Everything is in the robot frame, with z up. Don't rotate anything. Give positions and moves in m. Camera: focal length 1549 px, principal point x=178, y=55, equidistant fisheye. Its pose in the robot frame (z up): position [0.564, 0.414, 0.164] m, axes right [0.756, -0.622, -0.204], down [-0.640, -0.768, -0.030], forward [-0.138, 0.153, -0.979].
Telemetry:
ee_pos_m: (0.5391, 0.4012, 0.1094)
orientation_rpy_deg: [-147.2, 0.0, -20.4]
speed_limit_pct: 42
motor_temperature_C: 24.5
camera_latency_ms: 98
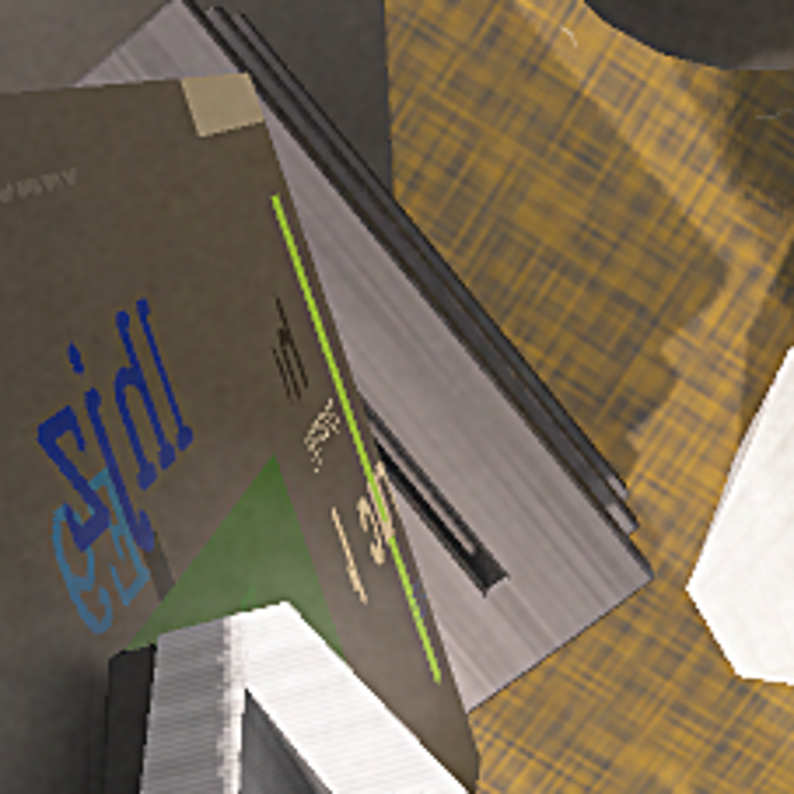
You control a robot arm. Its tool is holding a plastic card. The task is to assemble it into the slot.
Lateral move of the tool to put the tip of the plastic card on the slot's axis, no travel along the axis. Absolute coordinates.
(0.5313, 0.4038, 0.1094)
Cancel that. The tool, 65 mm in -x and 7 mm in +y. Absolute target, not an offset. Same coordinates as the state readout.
(0.4741, 0.4082, 0.1094)
